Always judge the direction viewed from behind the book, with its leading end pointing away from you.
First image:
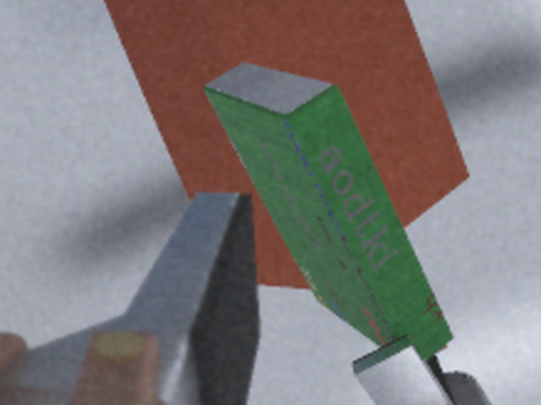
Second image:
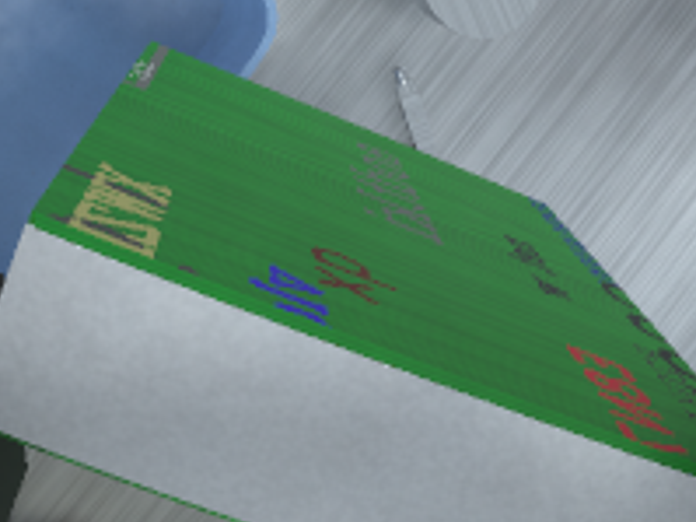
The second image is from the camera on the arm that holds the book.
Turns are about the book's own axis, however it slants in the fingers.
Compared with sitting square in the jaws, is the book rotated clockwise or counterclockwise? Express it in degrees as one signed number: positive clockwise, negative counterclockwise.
23.1
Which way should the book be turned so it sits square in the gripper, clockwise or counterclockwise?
Counterclockwise
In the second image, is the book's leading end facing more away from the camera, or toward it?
Away
